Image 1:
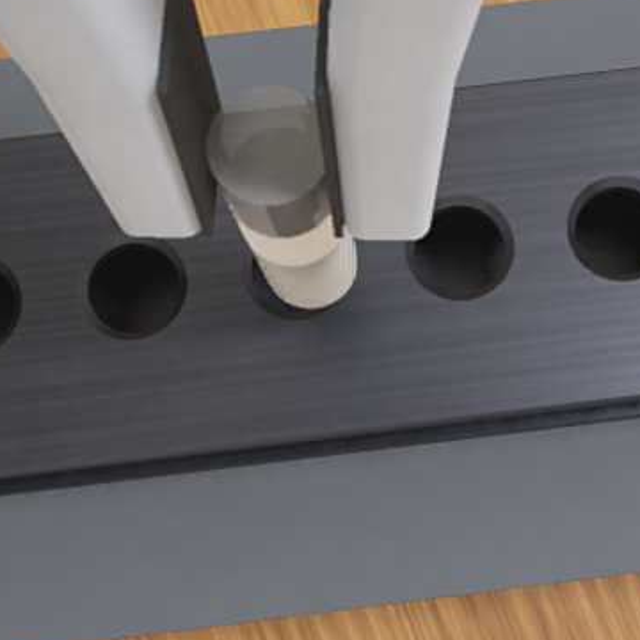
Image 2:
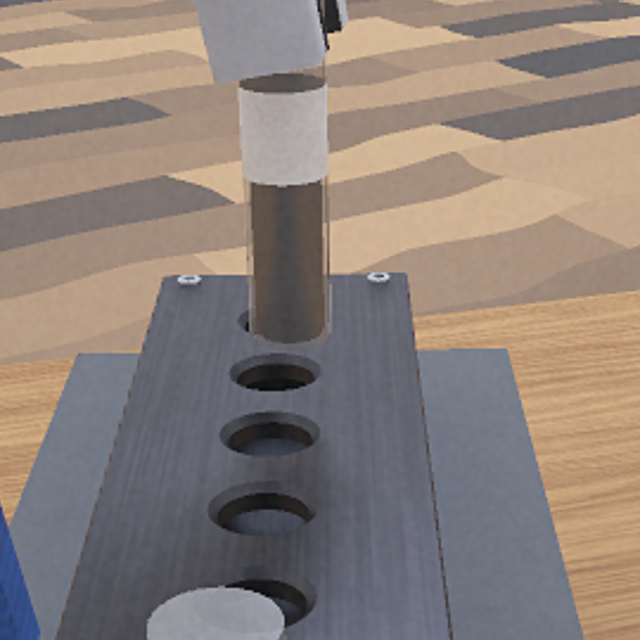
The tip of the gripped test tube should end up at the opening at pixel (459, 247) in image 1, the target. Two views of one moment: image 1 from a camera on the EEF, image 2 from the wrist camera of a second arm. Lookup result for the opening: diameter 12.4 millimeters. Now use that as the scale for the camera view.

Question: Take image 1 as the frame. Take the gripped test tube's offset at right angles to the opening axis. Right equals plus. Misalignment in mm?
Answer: -18.6 mm

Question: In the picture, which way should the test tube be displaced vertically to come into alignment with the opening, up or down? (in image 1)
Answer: Up

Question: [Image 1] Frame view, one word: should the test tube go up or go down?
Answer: up

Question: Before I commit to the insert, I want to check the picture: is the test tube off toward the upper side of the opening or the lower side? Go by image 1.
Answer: It's off toward the lower side in the picture.
